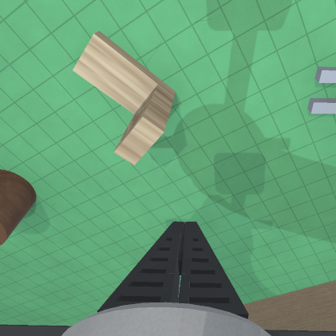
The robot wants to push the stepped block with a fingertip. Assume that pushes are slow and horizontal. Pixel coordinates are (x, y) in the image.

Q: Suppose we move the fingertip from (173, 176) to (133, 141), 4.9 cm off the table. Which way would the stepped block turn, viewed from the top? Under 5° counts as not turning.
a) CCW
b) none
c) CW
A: c
